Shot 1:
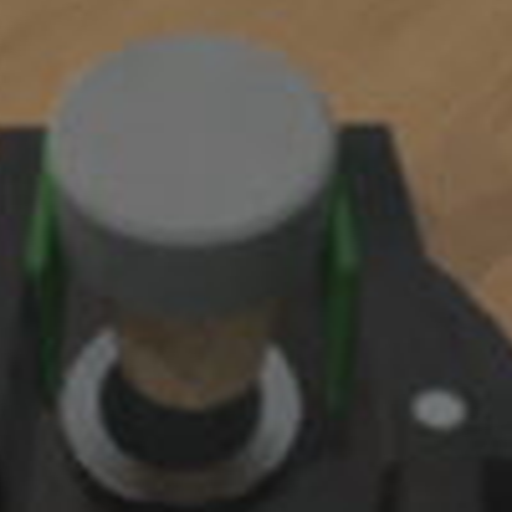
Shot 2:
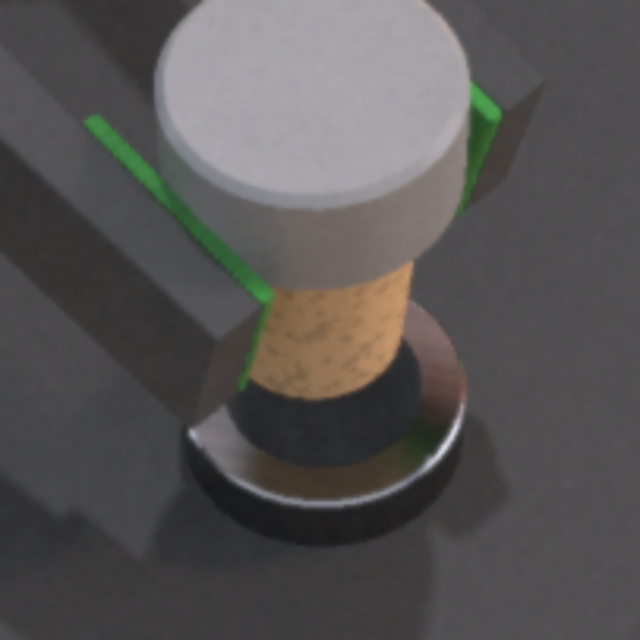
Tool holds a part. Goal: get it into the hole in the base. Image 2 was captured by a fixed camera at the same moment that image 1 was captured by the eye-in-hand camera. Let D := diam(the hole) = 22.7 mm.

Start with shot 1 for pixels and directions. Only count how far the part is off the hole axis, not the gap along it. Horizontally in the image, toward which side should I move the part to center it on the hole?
The left.
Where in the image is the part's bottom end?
[191, 345]
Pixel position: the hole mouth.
[180, 400]
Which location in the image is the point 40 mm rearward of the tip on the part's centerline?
[191, 135]
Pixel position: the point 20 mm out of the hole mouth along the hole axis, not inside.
[179, 314]
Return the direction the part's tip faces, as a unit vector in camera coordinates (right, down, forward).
[-0.01, 0.72, 0.69]
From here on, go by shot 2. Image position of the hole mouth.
[323, 385]
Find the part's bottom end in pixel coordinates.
[313, 326]
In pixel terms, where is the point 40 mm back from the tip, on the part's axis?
[311, 87]
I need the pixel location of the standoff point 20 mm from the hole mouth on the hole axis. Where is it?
[322, 278]
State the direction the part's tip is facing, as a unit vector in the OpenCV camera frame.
[0.04, 0.54, 0.84]
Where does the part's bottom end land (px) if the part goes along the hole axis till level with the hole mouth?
[313, 394]
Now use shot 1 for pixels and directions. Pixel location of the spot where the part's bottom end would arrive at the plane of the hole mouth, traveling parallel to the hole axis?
[192, 399]
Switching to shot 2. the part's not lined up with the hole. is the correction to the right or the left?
to the right
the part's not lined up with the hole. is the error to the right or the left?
to the left
